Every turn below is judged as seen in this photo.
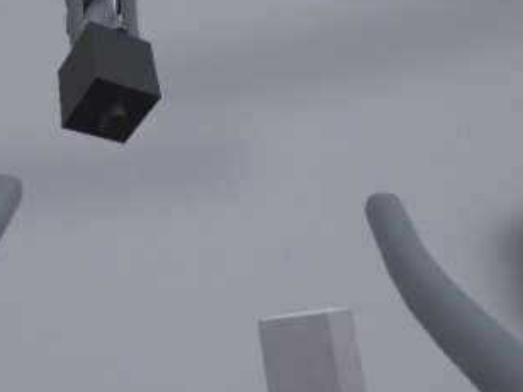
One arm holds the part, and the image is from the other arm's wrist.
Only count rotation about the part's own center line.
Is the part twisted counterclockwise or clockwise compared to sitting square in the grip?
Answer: Clockwise

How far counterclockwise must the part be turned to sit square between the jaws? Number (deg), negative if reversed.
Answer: 28.3
